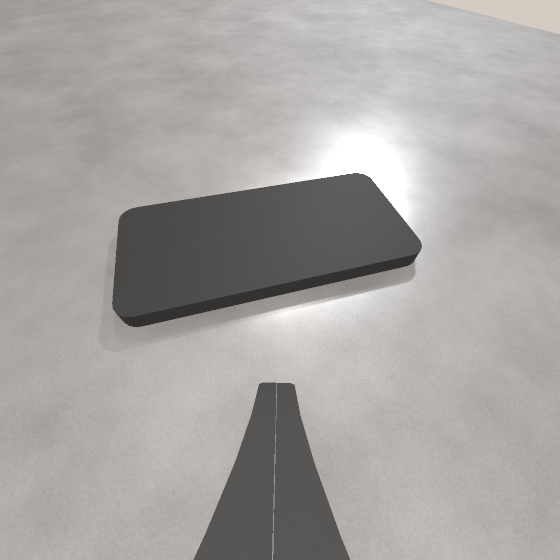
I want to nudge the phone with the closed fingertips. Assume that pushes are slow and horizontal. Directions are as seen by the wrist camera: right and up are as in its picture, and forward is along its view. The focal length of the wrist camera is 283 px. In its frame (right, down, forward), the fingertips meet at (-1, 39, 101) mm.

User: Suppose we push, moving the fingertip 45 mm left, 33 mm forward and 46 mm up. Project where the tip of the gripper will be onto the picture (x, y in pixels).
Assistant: (182, 263)

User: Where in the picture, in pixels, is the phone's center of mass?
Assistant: (266, 235)

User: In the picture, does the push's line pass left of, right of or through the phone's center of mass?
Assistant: Left of it

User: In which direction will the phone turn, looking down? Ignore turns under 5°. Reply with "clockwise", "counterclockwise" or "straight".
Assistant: clockwise
